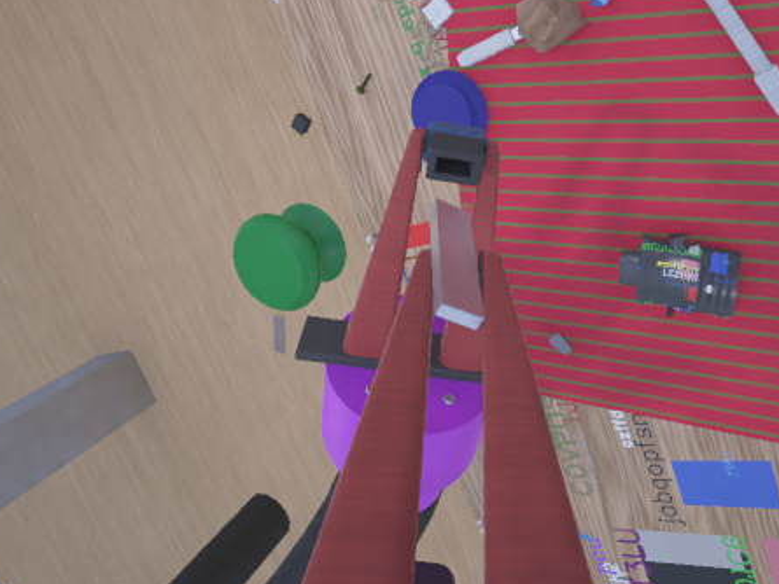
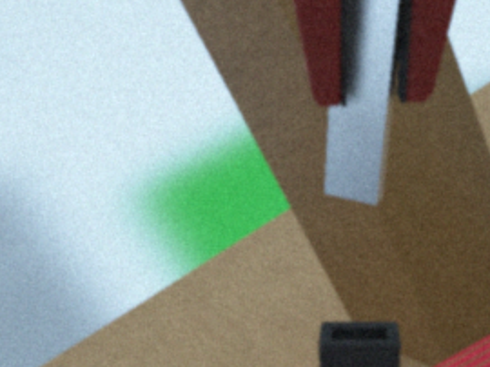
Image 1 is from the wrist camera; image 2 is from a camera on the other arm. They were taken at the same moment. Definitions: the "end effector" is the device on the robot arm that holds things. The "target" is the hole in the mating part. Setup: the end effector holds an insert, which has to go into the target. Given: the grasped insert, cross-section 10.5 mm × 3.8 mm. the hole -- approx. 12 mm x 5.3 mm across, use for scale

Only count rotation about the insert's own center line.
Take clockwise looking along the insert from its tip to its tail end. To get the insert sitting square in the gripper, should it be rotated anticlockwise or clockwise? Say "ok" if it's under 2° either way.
Clockwise

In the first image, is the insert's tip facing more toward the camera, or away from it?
Away

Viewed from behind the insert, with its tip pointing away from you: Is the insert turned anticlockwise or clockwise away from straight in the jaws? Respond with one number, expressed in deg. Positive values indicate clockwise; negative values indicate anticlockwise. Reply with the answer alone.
28.2
